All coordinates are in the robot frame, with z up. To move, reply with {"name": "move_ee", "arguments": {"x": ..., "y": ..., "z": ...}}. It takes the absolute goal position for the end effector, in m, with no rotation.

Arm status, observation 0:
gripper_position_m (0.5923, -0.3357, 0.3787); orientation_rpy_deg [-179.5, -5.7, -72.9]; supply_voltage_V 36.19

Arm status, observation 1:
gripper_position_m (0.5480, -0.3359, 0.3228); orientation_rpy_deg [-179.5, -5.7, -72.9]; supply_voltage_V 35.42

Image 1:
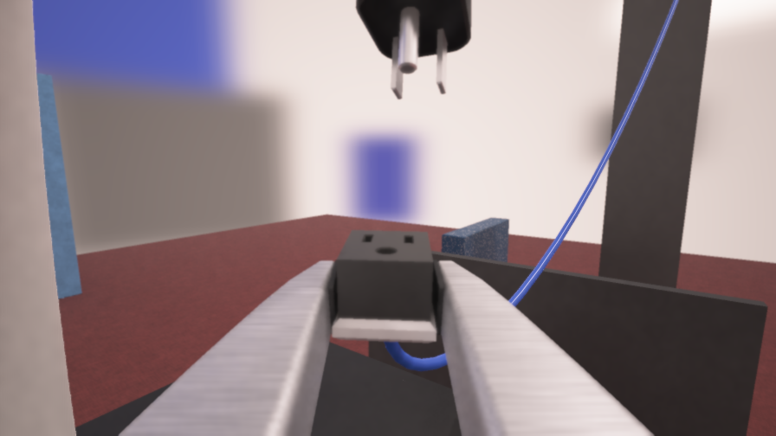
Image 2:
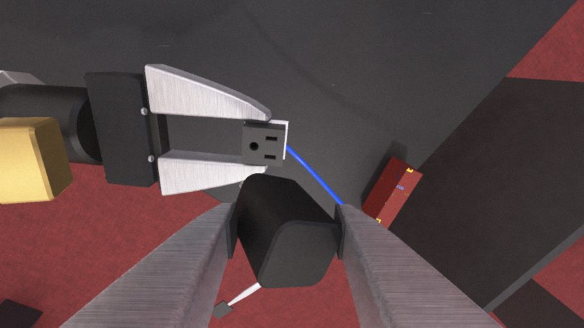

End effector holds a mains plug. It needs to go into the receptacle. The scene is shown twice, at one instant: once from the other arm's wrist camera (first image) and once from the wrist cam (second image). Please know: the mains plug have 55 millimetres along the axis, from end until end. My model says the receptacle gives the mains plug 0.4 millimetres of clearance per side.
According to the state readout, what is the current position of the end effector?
(0.5480, -0.3359, 0.3228)
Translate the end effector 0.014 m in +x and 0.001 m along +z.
{"name": "move_ee", "arguments": {"x": 0.5620, "y": -0.3359, "z": 0.3238}}
